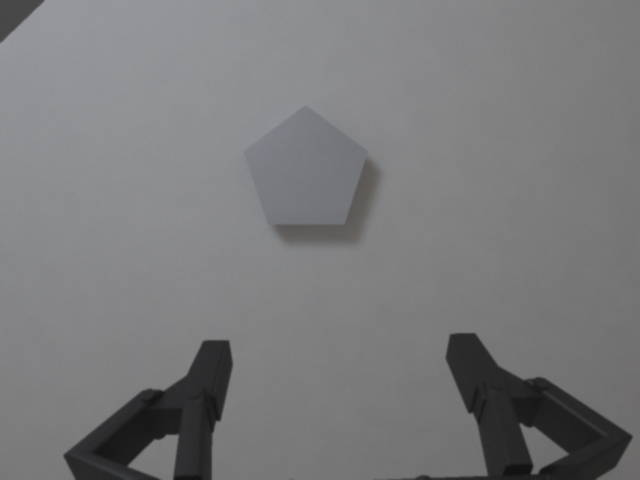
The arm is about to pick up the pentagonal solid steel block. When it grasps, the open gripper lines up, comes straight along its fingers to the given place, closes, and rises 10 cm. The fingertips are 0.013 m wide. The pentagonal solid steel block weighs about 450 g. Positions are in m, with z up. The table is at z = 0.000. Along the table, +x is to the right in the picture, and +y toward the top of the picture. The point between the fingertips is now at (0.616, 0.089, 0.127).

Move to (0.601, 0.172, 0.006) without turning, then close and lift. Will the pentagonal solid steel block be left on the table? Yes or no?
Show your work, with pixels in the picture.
Open fingertips: (243, 176) and (369, 173)
Their height above the table: 0.006 m
Way in: clear.
The fingers overlap it by 0.010 m from their tips.
Width at the pads: 0.078 m
Once gripped, the pads press on it about 20° from head-on.
Weight: about 450 g
Center of mass: (306, 172)
The pads can hold that.
Answer: No

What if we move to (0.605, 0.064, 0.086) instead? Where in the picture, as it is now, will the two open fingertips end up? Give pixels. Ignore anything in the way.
(227, 373) and (398, 368)

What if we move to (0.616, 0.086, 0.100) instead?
(243, 339) and (427, 333)

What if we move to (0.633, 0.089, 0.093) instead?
(281, 327) and (459, 323)

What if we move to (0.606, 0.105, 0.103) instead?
(220, 300) and (410, 295)
